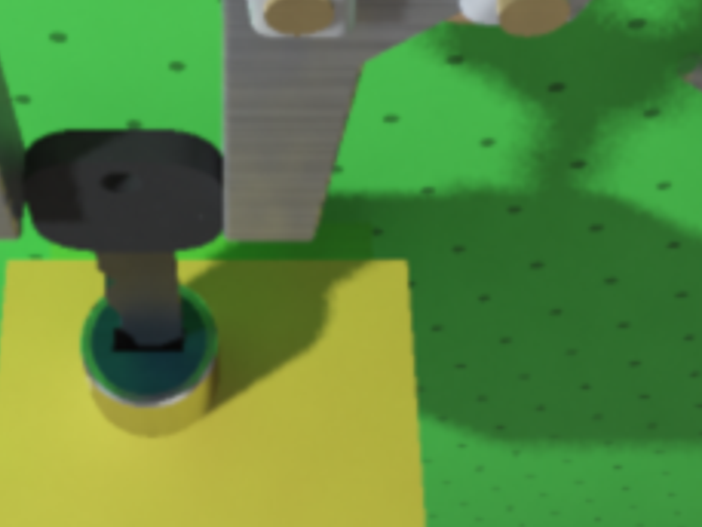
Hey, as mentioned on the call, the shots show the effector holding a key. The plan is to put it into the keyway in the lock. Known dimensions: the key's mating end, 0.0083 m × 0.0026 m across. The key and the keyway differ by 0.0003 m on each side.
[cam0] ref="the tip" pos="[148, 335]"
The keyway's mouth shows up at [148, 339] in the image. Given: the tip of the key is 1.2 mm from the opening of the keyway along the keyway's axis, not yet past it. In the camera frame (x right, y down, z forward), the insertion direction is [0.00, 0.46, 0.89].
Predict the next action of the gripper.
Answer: It's lined up and straight, so push it straight in.
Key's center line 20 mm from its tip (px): [138, 267]
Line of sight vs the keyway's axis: 21.5°
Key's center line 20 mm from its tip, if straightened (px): [138, 267]
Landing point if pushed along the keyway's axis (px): [149, 338]
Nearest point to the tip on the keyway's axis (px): [148, 336]
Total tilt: 0.1°
